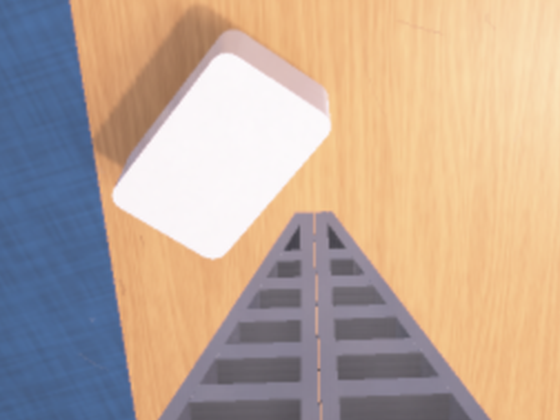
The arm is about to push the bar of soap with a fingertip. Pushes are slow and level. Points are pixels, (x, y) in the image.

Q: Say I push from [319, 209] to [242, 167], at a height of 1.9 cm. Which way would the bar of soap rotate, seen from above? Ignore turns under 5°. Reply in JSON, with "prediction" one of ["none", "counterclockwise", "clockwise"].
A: {"prediction": "none"}
